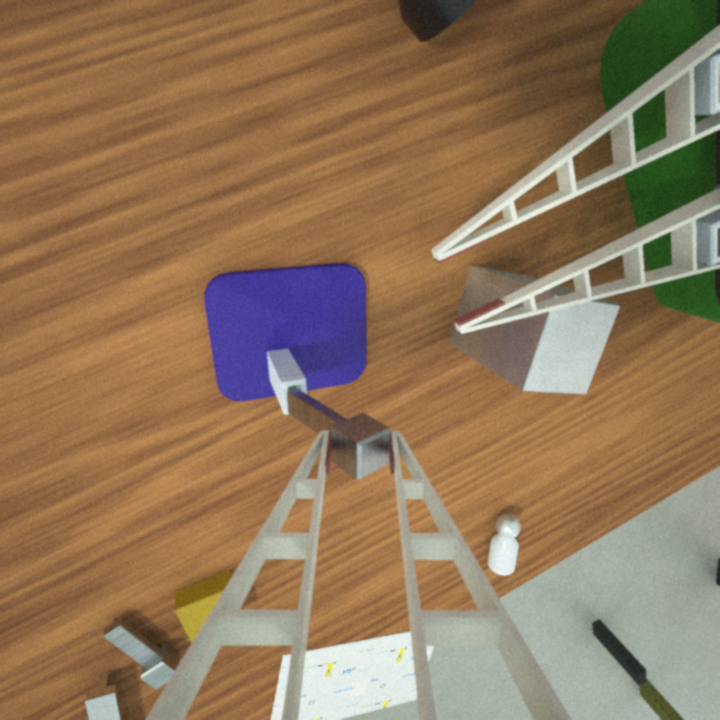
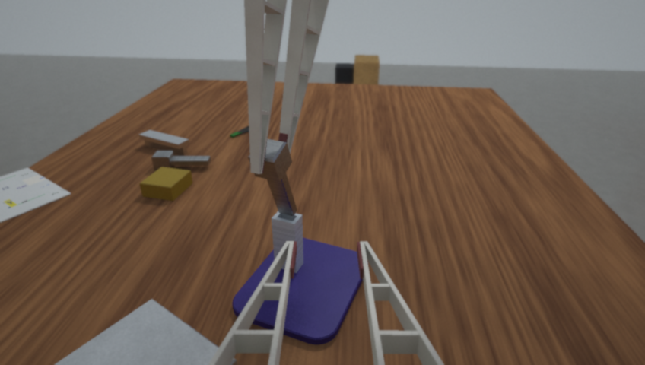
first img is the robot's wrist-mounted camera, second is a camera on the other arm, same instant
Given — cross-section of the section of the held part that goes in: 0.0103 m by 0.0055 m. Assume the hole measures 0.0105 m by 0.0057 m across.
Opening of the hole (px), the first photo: [295, 396]
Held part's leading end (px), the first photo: [292, 400]
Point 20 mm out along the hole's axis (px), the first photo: [306, 420]
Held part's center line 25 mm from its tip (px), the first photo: [329, 425]
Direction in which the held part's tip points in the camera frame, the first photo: [-0.65, -0.30, 0.70]
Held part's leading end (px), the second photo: [287, 211]
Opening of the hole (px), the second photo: [286, 216]
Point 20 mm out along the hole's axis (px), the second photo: [285, 186]
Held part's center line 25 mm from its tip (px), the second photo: [278, 182]
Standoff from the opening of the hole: 2.8 mm
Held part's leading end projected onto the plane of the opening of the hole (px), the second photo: [288, 215]
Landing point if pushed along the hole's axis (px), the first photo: [291, 397]
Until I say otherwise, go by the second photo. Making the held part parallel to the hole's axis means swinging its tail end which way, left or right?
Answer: Right
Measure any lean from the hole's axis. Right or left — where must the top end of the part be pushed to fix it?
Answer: It must be pushed to the right.
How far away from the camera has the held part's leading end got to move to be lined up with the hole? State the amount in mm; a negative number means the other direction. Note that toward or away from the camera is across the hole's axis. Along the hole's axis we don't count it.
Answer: -1.4
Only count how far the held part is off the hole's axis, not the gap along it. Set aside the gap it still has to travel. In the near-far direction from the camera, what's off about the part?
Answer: It's too far from the camera.
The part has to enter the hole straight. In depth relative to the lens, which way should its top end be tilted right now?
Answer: Away from the lens
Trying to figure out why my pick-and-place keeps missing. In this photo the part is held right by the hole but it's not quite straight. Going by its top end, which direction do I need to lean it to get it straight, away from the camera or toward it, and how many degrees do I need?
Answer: Away from the camera, 18.1°
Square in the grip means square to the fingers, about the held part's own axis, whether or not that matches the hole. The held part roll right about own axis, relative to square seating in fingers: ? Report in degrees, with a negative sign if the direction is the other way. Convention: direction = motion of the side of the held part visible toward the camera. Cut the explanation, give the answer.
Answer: 0.0
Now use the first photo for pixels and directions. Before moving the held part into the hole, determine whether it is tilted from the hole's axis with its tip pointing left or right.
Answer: Left
